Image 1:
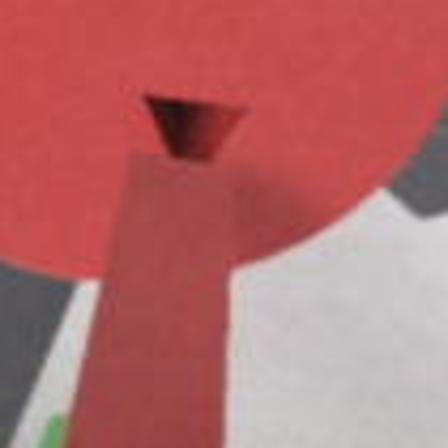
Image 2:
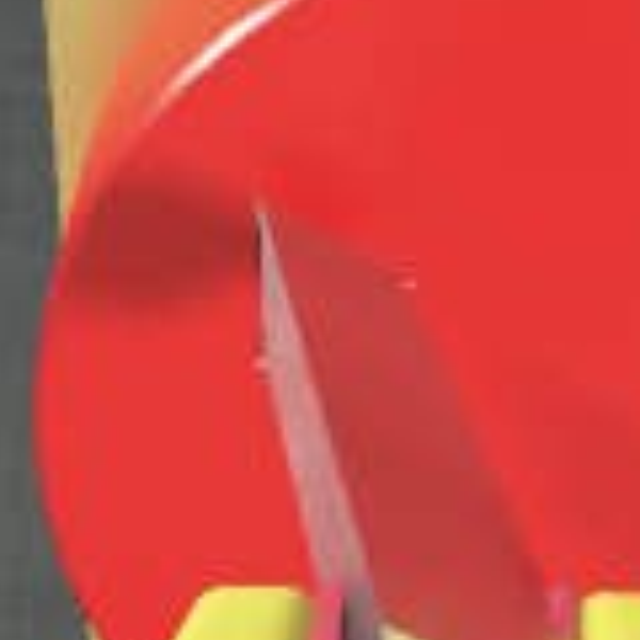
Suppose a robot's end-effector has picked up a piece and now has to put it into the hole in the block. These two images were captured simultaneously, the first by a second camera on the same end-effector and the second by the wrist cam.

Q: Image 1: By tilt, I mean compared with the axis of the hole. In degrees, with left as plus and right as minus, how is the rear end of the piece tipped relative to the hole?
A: +9°

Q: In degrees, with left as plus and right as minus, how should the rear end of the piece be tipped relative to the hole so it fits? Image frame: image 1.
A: -9°

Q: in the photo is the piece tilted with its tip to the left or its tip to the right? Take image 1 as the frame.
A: right

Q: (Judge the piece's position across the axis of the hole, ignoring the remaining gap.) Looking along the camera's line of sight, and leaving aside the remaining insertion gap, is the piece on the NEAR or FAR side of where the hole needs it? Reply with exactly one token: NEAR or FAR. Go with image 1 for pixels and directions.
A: FAR

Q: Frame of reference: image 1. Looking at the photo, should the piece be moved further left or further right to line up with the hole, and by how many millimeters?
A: Further right, 3.2 mm

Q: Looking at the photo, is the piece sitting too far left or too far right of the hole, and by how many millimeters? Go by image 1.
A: Too far left, 3.2 mm
